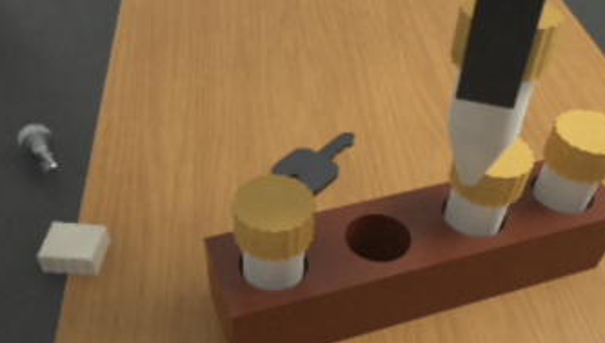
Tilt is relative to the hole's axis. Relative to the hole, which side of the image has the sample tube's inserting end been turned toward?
Right
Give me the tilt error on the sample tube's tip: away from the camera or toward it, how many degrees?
Toward the camera, 7.8°
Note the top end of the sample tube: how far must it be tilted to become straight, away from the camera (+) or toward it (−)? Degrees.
-7.8°
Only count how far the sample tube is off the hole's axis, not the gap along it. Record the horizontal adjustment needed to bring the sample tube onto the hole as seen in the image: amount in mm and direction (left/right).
22.3 mm left
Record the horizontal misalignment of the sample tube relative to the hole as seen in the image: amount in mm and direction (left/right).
22.3 mm right
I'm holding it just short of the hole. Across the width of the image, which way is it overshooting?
To the right.
